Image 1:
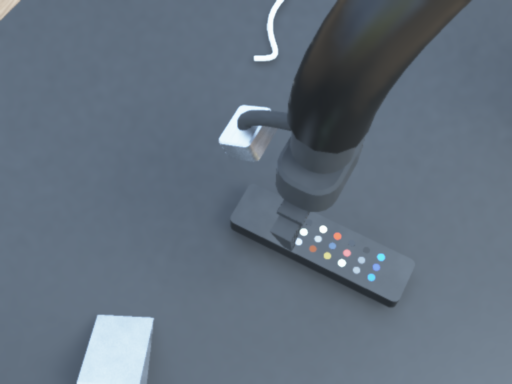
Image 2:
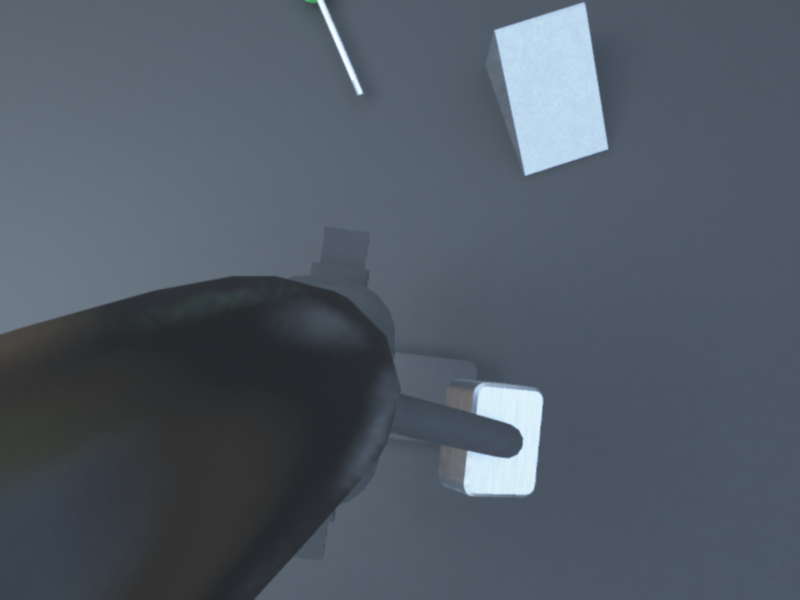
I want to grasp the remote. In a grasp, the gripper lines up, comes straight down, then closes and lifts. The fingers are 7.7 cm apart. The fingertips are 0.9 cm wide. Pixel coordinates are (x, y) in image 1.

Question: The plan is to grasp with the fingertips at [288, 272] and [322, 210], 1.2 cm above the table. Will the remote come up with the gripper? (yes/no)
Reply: yes
